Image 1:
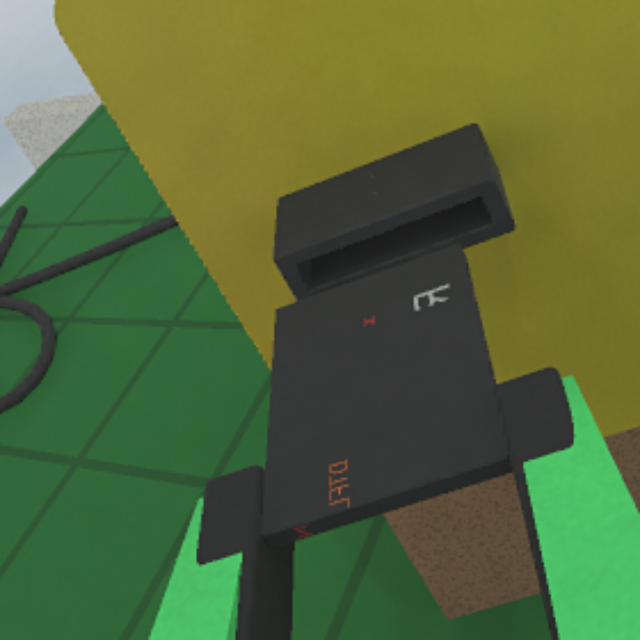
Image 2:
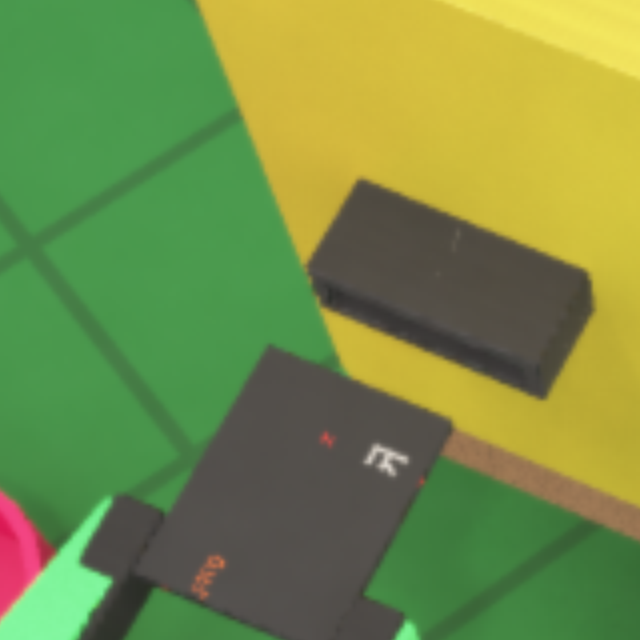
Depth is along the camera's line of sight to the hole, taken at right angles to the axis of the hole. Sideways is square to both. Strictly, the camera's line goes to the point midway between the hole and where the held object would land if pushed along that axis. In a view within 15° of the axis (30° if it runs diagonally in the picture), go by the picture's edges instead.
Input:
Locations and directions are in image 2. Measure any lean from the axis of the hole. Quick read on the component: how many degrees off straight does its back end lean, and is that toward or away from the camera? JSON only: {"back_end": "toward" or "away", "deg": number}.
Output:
{"back_end": "toward", "deg": 2}
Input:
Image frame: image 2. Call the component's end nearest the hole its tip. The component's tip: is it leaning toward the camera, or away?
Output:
away
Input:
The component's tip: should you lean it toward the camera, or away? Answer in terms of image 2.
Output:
toward
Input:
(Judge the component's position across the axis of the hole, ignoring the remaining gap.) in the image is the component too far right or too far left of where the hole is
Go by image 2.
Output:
too far left
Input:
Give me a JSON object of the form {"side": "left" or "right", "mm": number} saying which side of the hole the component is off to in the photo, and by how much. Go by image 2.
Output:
{"side": "left", "mm": 3}
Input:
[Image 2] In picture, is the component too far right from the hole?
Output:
No
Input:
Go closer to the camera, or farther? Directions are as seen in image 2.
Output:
Farther.
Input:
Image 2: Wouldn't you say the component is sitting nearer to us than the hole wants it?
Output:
Yes
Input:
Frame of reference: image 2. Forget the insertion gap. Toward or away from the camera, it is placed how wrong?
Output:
Too much toward the camera
